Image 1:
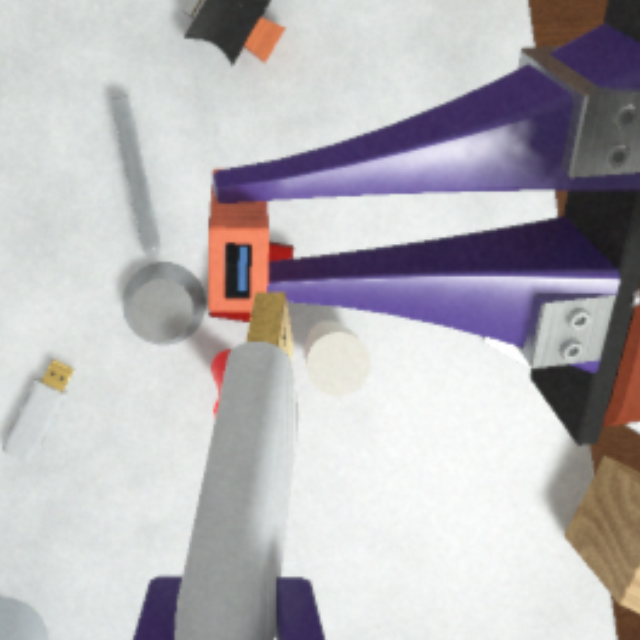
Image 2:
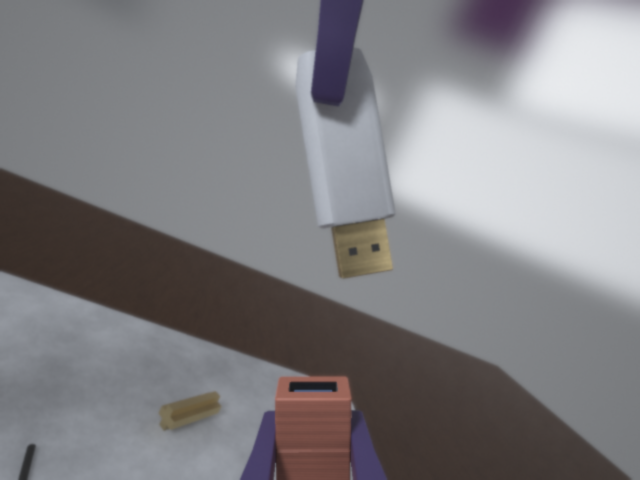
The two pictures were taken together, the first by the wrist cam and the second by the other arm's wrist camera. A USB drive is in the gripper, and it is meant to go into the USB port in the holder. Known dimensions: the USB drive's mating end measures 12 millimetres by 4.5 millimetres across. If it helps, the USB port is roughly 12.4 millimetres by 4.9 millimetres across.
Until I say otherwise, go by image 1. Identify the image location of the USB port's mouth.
(237, 271)

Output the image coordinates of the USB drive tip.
(274, 320)

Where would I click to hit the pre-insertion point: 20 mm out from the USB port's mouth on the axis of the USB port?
(236, 341)

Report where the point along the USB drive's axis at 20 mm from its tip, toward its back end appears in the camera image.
(257, 434)

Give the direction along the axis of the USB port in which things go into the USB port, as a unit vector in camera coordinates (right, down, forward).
[-0.01, -0.44, 0.90]

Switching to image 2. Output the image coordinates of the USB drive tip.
(365, 273)

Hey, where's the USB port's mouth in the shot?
(313, 386)

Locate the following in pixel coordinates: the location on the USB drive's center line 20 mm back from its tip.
(351, 188)

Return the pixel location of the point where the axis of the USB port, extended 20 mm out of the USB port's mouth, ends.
(313, 310)

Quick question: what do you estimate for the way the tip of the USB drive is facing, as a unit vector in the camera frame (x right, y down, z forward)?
[0.16, 0.99, -0.03]

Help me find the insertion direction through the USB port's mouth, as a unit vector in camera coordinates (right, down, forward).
[0.00, 0.99, 0.11]

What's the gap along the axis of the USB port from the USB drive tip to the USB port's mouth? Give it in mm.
30.5 mm

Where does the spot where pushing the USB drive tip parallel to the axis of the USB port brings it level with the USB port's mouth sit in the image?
(363, 398)

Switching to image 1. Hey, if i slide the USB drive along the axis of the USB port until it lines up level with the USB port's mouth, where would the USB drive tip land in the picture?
(269, 215)

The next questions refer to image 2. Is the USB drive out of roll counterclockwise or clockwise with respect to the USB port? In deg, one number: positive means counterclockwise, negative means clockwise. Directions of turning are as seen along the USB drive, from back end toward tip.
8

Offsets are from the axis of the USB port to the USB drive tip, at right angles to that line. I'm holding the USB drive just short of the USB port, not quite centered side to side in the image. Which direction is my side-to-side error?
Rightward.

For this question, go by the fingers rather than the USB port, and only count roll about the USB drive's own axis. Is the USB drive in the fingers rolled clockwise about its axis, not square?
no

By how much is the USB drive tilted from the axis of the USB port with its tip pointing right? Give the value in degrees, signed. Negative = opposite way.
10

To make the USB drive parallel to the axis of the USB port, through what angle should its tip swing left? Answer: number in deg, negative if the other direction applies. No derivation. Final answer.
10

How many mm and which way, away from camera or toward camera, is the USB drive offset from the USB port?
4.6 mm toward the camera.

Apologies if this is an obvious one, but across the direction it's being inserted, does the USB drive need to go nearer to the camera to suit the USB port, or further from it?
further

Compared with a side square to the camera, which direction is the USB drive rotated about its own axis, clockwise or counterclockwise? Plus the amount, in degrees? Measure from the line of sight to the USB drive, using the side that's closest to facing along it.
15 degrees counterclockwise

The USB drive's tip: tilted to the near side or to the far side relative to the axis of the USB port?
near side

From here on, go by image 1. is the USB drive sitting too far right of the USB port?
yes

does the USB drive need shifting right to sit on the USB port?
no
